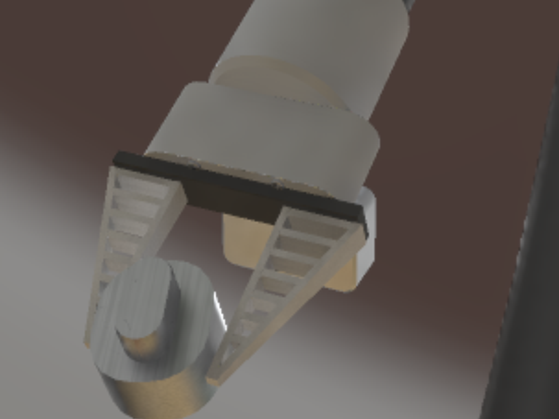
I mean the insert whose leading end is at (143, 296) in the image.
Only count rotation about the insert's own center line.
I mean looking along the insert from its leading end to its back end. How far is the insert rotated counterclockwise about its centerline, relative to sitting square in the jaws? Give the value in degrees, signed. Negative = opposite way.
17
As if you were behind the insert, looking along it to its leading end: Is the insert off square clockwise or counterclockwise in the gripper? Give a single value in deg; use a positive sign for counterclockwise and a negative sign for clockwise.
-17
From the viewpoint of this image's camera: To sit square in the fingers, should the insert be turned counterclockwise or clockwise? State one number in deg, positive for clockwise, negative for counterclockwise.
17
